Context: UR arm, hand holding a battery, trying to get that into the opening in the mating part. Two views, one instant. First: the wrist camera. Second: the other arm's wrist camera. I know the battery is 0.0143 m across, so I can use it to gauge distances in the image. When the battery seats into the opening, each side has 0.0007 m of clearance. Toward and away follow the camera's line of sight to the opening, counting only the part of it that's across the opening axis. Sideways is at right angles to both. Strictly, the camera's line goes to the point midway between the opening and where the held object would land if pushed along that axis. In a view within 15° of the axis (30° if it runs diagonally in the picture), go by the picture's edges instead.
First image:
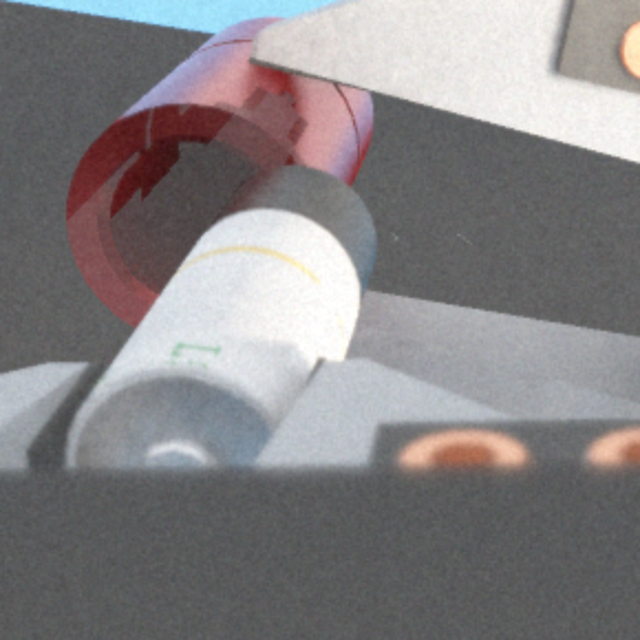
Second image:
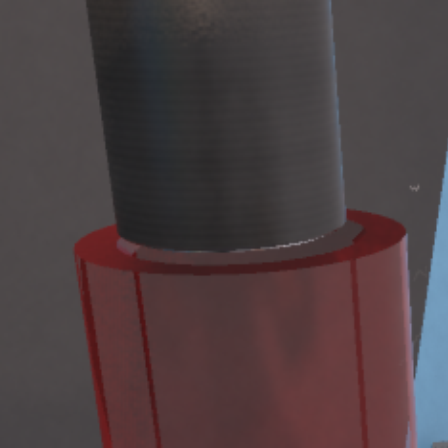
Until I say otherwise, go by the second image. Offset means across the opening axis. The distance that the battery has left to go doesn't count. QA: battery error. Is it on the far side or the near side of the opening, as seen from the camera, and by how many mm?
Near side, 10 mm

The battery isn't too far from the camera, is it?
No, it isn't.

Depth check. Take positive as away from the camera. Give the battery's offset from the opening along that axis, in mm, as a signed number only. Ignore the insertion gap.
-10
